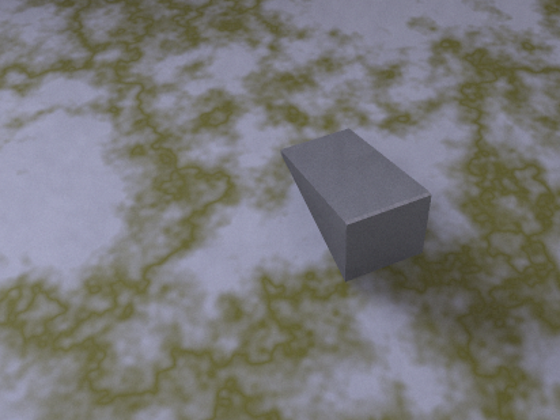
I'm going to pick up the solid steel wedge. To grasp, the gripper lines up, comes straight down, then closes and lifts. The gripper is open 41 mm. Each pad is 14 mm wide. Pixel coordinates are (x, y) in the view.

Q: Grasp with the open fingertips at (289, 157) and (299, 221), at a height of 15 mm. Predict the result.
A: It slips out of the fingers as they lift.
